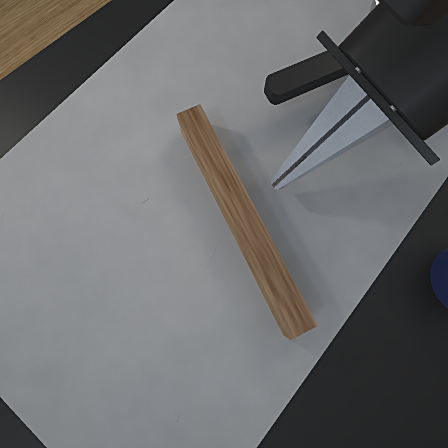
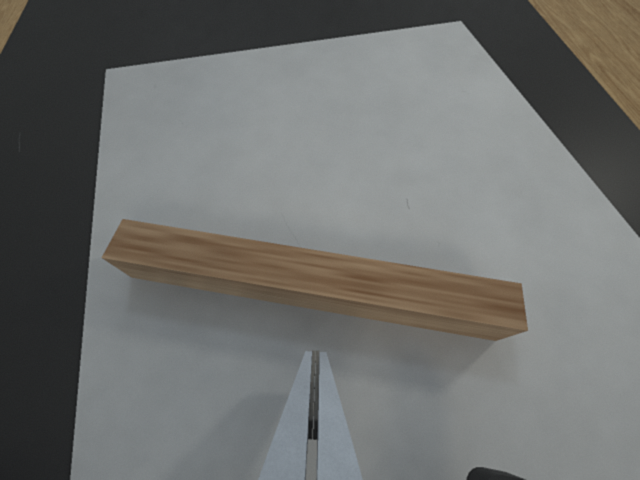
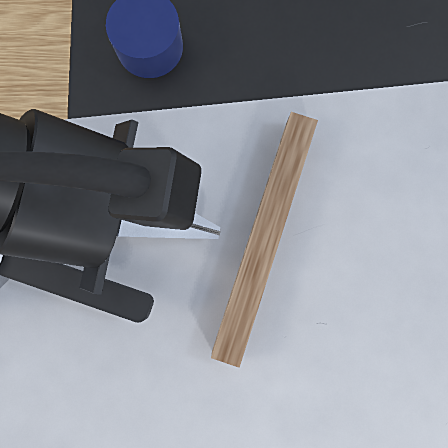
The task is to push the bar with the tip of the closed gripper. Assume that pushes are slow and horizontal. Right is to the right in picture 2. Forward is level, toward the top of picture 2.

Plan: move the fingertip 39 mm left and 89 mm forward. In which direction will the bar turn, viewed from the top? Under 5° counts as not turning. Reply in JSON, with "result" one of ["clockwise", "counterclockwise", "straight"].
{"result": "clockwise"}

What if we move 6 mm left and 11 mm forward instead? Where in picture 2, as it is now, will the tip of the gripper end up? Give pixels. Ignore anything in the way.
(303, 335)

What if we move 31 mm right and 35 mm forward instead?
(374, 289)
